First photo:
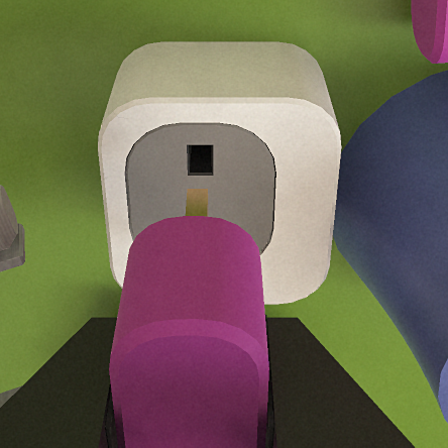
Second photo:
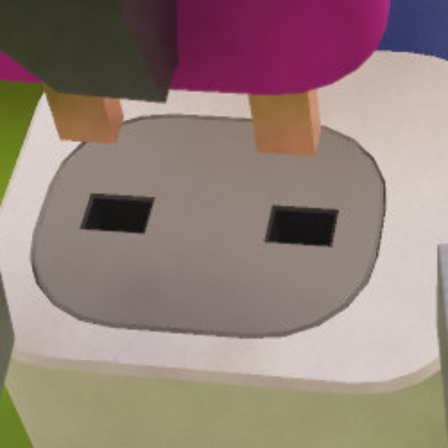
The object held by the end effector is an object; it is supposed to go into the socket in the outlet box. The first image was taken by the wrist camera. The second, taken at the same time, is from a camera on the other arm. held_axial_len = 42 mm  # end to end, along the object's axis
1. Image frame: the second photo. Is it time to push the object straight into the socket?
Yes. It's lined up and straight, so guide it straight in.
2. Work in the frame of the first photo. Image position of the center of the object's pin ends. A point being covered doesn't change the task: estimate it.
[198, 243]
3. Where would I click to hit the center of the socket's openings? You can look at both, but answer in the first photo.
[201, 201]
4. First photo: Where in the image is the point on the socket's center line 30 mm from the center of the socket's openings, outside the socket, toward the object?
[196, 304]
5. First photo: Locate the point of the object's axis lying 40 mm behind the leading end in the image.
[191, 426]
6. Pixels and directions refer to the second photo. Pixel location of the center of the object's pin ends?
[190, 137]
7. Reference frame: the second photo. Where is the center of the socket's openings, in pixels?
[208, 219]
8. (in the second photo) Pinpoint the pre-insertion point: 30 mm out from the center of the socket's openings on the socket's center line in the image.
[166, 26]
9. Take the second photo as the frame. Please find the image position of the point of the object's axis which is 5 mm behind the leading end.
[183, 105]
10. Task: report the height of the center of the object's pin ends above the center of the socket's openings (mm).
13.8 mm
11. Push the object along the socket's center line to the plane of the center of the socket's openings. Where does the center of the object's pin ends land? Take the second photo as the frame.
[208, 219]
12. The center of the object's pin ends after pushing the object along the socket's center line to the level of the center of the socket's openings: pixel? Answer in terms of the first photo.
[200, 201]
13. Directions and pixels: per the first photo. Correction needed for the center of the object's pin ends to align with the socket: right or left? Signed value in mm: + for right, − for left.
0.0
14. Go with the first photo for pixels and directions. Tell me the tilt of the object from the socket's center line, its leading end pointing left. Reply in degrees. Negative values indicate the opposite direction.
+0.2
